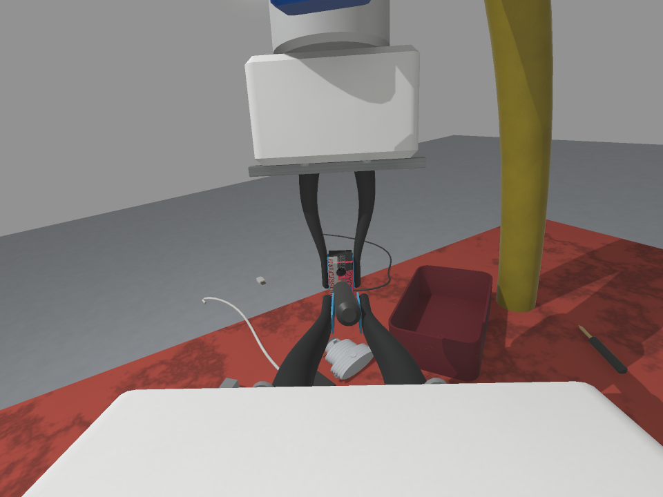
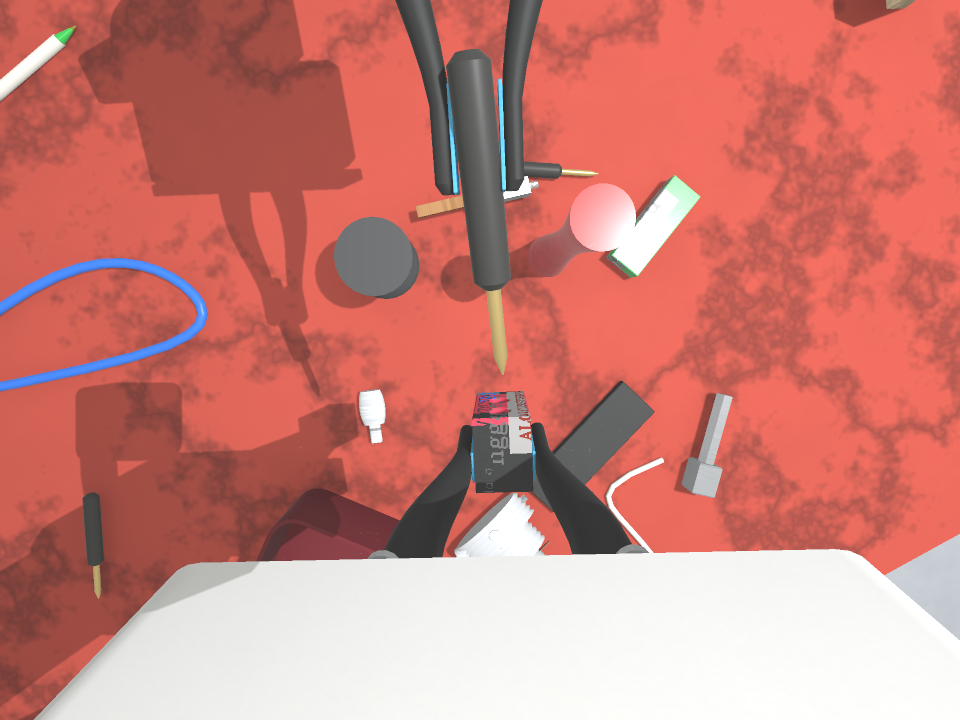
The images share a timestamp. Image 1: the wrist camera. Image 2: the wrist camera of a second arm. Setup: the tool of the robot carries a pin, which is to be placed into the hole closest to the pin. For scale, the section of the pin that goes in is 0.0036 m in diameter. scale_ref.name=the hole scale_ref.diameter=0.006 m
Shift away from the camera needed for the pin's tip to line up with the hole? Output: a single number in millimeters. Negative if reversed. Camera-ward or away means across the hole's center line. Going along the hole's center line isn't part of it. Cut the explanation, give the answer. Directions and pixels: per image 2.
-1.3
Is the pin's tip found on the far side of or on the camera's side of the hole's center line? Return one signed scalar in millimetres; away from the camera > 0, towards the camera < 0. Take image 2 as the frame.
1.3
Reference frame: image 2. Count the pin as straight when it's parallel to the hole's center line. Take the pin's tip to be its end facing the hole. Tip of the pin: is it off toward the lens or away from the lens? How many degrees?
Away from the lens, 17.4°
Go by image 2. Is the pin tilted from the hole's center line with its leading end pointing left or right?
Right
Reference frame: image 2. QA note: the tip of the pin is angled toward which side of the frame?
Right
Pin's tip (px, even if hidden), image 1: (339, 281)
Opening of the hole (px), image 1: (341, 272)
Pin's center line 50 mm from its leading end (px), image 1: (344, 300)
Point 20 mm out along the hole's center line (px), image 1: (341, 288)
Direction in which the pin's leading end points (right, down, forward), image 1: [-0.01, -0.05, 1.00]
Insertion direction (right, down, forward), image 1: [0.03, -0.35, 0.94]
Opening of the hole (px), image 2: (499, 410)
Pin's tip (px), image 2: (502, 374)
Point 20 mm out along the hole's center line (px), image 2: (496, 337)
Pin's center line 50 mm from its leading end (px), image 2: (481, 178)
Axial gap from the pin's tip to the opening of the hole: 9.7 mm
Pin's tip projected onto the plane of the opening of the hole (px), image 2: (504, 409)
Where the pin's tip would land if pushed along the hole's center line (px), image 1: (339, 274)
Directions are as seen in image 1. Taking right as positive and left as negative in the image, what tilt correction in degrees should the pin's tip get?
2.8°
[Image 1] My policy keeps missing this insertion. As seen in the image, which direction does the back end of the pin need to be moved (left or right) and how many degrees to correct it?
Left, 2.8 degrees
